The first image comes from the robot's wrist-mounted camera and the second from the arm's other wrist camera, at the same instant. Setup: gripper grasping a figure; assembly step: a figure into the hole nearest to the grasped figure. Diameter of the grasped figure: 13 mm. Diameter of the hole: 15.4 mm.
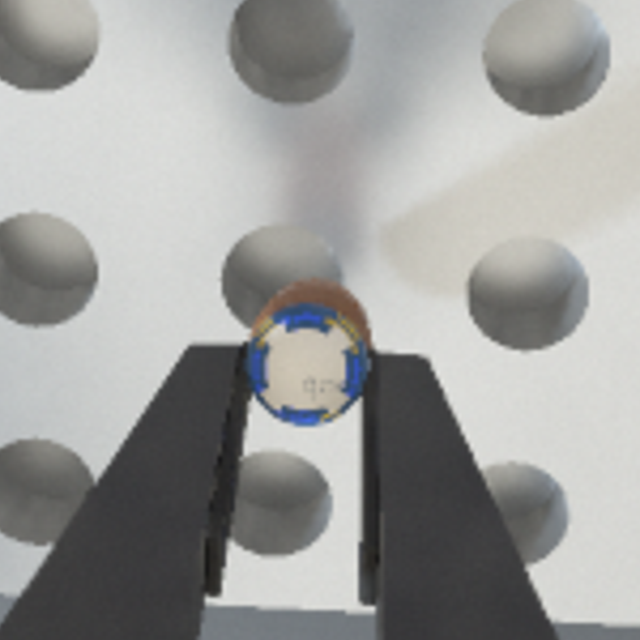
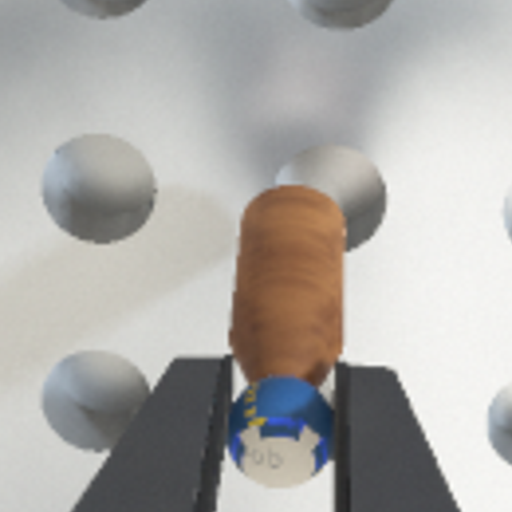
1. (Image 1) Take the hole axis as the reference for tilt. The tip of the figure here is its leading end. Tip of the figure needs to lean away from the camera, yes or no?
No
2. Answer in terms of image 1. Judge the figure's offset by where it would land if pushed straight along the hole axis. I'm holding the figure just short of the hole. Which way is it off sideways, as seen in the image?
Right.
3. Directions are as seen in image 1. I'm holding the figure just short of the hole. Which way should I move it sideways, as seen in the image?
Left.
